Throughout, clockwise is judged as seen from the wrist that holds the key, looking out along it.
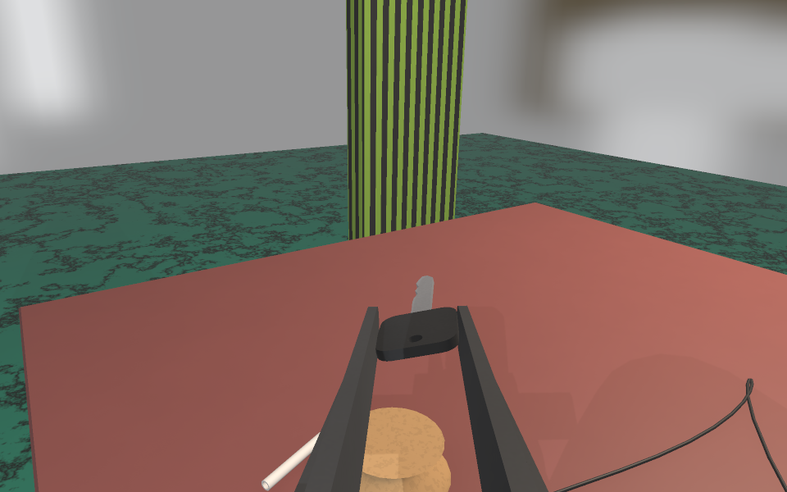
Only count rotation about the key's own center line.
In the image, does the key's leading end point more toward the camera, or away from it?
away
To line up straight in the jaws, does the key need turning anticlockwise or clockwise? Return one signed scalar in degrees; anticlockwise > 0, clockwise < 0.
-12
